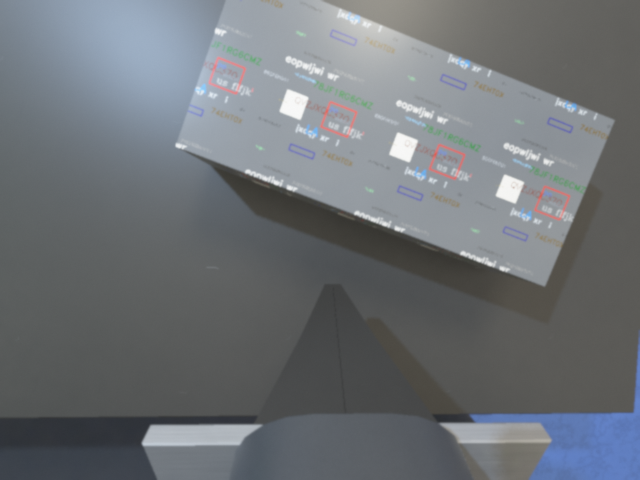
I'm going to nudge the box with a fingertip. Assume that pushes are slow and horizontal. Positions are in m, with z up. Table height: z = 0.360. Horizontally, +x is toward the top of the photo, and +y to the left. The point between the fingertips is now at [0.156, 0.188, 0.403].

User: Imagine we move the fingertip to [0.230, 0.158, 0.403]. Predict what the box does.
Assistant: It slides along with almost no turn.

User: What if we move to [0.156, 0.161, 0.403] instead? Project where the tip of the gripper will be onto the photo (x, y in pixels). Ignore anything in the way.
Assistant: [377, 291]

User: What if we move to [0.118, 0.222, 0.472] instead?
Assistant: [248, 439]
